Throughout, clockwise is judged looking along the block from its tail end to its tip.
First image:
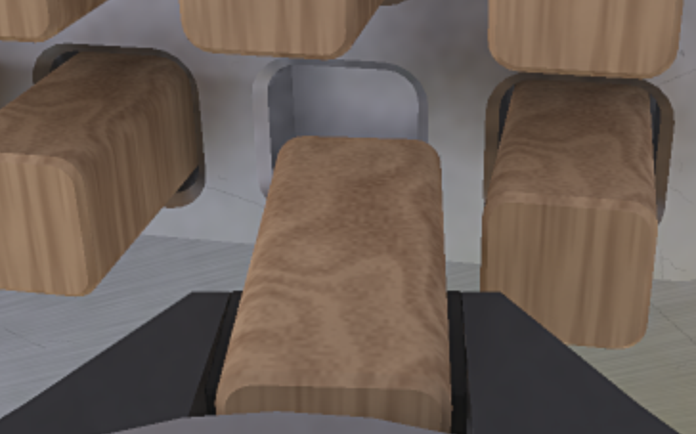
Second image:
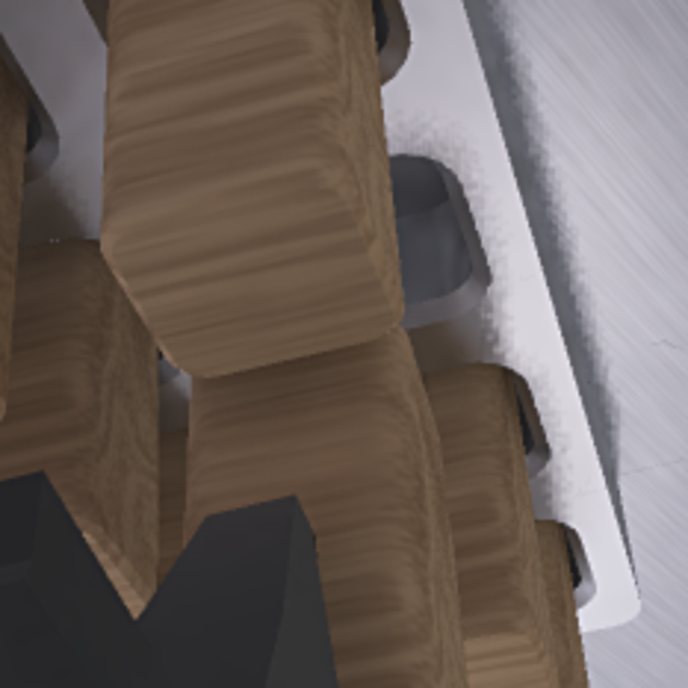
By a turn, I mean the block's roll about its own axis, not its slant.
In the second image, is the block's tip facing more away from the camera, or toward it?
away
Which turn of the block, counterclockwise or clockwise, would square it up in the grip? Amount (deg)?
2 deg counterclockwise
